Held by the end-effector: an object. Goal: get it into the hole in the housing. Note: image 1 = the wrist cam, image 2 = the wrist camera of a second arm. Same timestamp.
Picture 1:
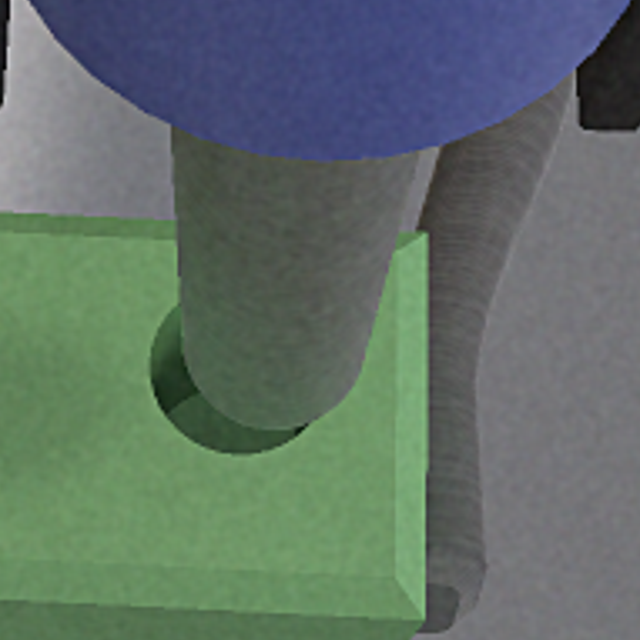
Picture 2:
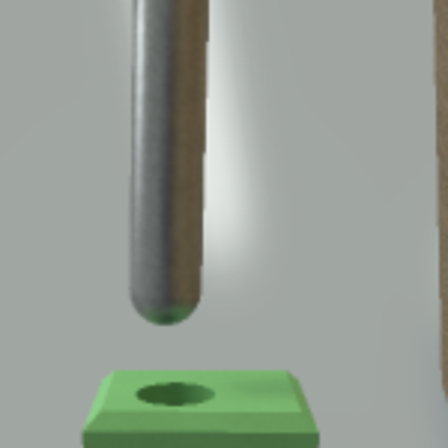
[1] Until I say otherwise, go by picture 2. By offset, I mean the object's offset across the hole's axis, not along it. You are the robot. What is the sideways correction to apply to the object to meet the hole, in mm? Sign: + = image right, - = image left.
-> +1.5 mm
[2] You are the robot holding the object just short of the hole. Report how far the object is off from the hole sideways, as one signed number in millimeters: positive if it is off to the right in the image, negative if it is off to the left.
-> -1.5 mm
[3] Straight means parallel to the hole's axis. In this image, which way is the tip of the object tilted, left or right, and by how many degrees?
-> Left, 2 degrees
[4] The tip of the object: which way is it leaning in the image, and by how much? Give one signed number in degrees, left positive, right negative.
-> 2°
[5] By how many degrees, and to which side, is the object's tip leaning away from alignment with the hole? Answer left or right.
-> 2 degrees, left
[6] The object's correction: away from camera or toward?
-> Toward the camera.
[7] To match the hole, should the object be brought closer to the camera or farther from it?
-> Closer
